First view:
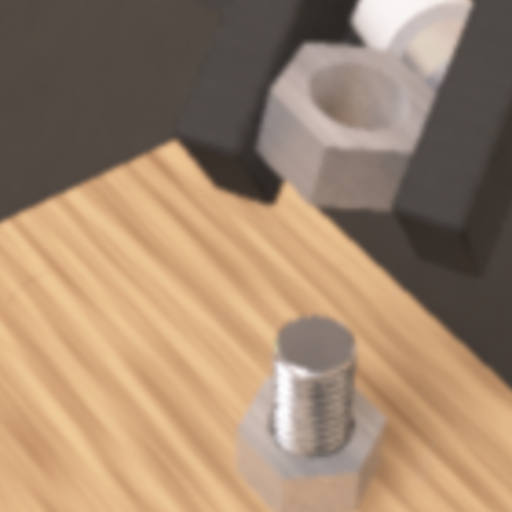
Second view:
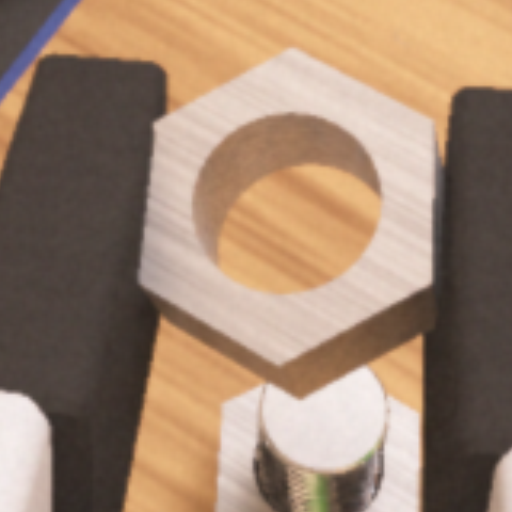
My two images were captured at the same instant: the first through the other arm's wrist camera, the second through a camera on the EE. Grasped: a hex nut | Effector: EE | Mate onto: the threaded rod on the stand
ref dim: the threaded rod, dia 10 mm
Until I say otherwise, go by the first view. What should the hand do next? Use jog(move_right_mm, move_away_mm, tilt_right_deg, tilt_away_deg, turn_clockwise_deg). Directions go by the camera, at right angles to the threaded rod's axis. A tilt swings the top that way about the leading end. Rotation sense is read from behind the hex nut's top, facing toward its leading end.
jog(-1.8, 0.8, -10, -1, 0)
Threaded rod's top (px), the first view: (315, 343)
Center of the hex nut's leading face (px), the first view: (341, 157)
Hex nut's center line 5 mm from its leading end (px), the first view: (351, 121)
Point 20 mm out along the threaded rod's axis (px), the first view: (321, 222)
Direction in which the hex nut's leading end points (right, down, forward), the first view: [-0.18, 0.71, 0.68]
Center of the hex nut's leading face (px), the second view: (306, 249)
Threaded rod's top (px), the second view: (324, 409)
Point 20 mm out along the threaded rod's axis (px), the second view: (333, 315)
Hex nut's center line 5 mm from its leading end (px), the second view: (294, 222)
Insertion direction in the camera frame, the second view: [0.04, 0.41, 0.91]
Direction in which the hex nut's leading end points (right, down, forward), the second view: [0.19, 0.34, 0.92]
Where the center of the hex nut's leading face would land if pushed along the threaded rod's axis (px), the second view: (297, 405)
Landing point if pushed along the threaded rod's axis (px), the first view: (330, 350)
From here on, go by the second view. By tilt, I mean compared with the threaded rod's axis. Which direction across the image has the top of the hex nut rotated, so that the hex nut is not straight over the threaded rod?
Left
